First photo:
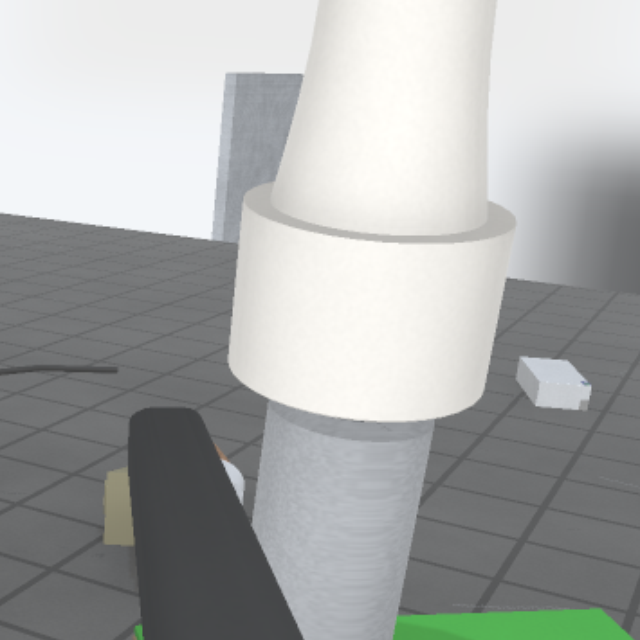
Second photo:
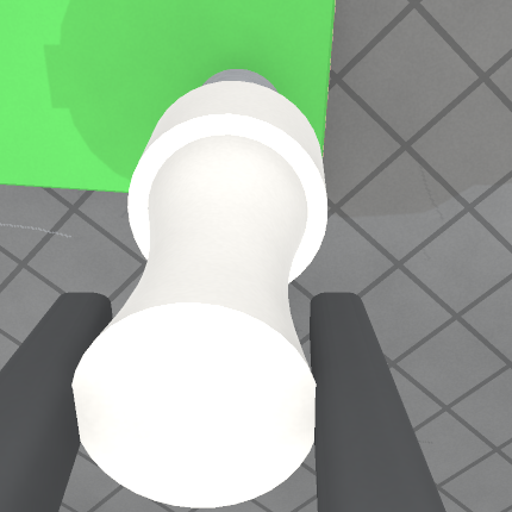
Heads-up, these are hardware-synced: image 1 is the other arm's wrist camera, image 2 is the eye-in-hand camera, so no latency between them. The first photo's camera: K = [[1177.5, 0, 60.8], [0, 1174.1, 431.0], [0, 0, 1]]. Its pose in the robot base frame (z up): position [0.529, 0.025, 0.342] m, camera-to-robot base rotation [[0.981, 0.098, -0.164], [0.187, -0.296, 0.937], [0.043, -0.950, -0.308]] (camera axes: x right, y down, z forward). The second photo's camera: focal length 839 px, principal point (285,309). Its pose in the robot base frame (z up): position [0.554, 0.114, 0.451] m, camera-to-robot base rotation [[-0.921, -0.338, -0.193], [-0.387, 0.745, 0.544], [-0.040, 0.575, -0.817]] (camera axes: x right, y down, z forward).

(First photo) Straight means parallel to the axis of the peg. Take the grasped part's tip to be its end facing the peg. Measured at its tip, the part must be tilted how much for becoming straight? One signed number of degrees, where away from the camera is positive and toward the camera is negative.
-3°

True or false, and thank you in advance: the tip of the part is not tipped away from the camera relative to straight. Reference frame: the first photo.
False

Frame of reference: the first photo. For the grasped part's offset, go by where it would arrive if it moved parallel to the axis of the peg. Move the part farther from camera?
Yes

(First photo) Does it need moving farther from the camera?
Yes.

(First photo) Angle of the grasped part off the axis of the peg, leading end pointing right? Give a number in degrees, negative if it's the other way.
+1

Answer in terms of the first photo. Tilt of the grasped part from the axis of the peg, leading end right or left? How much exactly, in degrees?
right, 1°

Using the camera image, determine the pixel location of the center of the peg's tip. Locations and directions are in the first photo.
(352,396)

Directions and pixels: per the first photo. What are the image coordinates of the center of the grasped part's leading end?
(353,371)

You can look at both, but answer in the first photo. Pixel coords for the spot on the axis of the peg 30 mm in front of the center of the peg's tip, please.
(386,190)

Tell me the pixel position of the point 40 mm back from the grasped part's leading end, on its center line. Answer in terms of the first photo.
(396,69)

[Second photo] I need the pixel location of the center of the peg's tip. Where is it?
(217,190)

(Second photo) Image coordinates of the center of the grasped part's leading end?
(235,168)

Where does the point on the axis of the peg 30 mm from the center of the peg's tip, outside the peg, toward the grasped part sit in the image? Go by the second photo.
(199,255)

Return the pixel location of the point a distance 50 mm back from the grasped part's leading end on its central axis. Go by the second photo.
(216,284)

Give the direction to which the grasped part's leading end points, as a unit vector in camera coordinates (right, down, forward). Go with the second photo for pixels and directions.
[0.00, -0.48, 0.88]

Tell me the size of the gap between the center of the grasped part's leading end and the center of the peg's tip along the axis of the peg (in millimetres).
6.7 mm

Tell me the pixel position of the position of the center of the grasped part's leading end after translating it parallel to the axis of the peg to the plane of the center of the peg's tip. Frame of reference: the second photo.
(238,156)

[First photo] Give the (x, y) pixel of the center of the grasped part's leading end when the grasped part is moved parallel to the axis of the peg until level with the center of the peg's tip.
(345,416)

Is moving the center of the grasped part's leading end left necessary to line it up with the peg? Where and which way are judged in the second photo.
yes

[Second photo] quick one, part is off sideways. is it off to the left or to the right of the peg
to the right
